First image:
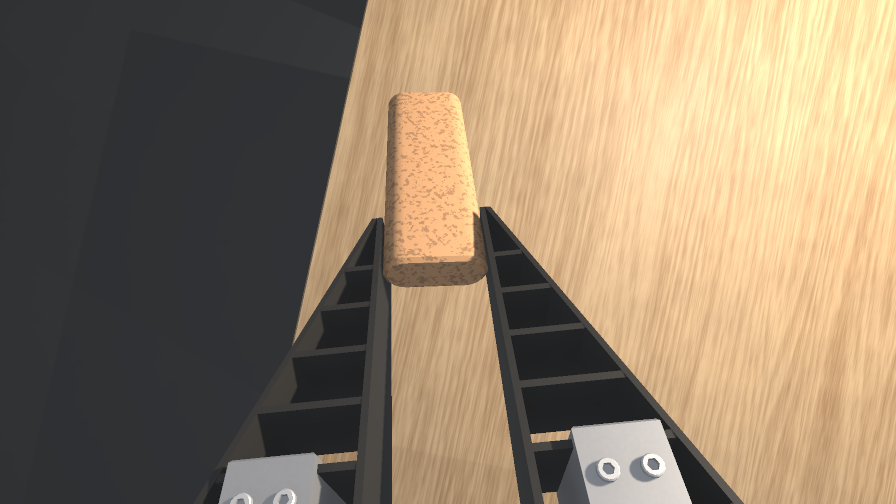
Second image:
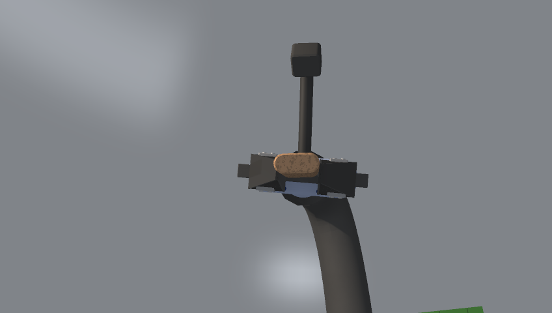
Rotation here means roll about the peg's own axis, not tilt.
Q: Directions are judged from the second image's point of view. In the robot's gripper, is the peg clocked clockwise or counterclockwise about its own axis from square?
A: Counterclockwise
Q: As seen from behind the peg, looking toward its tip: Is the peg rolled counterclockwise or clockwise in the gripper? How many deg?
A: 6° clockwise
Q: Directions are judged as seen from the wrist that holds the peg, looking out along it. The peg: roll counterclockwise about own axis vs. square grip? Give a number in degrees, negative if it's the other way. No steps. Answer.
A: -6
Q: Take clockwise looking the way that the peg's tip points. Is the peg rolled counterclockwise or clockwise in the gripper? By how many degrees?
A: 6° clockwise
